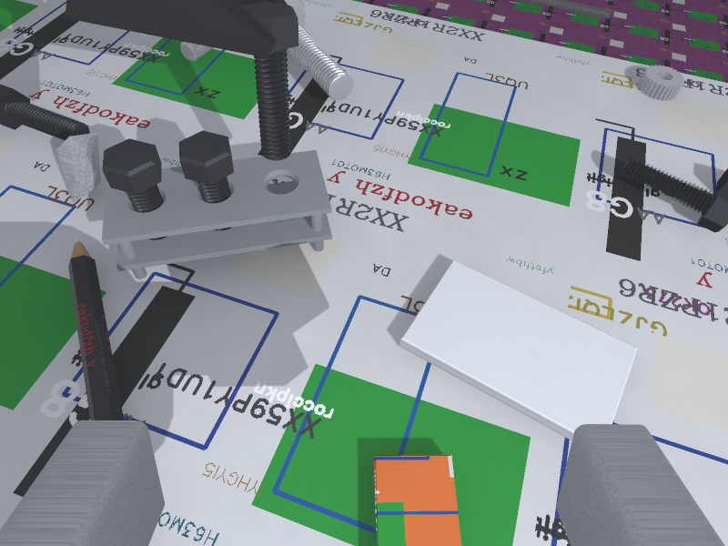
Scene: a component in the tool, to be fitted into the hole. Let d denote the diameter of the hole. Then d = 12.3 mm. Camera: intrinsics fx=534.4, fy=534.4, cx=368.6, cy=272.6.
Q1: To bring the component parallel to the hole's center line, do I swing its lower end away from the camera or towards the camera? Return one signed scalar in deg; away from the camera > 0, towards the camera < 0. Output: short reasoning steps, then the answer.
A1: Lower end at (276,153)
50 mm back along its center line: (268,23)
If it were straight, that would be at (261,36)
The difference has a component of 15.2 px away from the camera
At about 1.59 px/mm, that's 15.2 / 1.59 = 9.6 mm
Its tail end leans asin(9.6 / 50) = 11° that way, so its lower end points towards the camera
Answer: 11

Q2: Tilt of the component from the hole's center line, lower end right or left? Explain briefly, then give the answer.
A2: Lower end at (276,153)
50 mm back along its center line: (268,23)
If it were straight, that would be at (261,36)
The difference has a component of 8.5 px right
At about 3.01 px/mm, that's 8.5 / 3.01 = 2.8 mm
Its tail end leans asin(2.8 / 50) = 3° that way, so its lower end points left
Answer: left

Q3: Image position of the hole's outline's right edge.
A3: (295,180)

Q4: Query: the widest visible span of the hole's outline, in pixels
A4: 29

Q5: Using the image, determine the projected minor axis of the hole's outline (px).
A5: 20

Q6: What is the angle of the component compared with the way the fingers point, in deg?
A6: 64

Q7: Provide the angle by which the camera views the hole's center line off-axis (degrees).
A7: 46

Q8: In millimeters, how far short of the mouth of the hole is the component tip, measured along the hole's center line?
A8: 15.0 mm

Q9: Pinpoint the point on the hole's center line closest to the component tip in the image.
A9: (277,154)

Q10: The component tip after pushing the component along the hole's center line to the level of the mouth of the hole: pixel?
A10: (279,180)
